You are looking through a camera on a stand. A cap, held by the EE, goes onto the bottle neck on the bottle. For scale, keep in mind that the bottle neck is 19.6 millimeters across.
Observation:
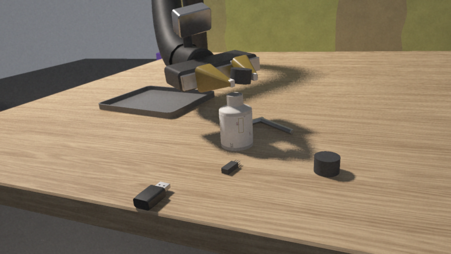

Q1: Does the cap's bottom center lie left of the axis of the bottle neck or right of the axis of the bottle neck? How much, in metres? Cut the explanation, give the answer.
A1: Right, 0.007 m
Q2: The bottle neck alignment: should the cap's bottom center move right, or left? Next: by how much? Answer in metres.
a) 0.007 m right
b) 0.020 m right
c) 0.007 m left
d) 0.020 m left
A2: c
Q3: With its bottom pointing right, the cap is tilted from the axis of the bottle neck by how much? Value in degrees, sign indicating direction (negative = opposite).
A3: -7
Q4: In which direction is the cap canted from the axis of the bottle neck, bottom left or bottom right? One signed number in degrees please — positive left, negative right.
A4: 7
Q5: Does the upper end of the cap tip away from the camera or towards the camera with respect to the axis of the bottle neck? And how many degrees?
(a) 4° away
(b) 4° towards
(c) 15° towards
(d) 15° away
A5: a
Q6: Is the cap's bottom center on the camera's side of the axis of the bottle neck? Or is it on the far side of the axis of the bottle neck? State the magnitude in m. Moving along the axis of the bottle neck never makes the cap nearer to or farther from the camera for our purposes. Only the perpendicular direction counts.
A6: Hard to tell from this view: somewhere between 0.000 m and 0.020 m to the far side. I'd look again from closer, or from another side.
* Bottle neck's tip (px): [234, 94]
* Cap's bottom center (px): [240, 82]
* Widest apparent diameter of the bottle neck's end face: 16 px
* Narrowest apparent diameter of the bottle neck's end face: 4 px
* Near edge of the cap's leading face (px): [240, 84]
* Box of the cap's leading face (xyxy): [229, 81, 250, 84]
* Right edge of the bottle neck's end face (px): [242, 93]
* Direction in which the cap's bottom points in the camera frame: [-0.07, 0.96, 0.27]
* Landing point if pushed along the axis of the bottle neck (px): [240, 91]
